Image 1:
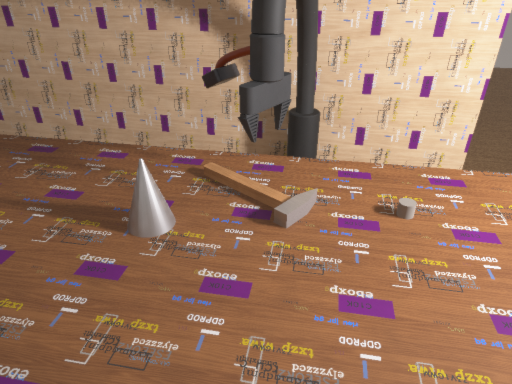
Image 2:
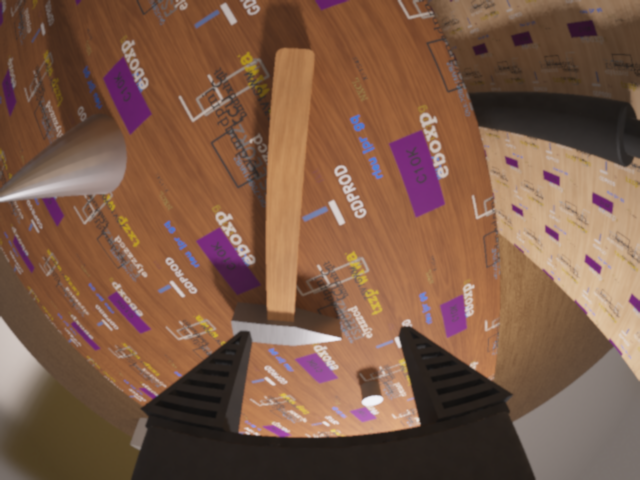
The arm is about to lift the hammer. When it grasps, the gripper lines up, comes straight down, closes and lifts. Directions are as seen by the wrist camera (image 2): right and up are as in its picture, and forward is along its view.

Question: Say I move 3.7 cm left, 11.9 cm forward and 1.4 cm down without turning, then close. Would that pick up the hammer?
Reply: Yes.

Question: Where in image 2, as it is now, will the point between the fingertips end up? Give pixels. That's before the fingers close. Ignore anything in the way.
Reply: (283, 302)

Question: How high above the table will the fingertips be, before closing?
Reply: 0.9 cm

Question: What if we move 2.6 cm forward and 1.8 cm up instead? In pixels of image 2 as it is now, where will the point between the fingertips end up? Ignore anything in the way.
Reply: (325, 287)

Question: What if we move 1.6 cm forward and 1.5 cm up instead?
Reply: (325, 296)

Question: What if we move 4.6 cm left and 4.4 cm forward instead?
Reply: (251, 308)

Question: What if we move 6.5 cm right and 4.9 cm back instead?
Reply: (517, 367)

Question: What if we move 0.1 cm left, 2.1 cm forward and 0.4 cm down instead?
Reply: (323, 328)

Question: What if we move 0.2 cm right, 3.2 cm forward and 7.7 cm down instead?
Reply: (326, 420)

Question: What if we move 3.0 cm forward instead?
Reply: (324, 317)
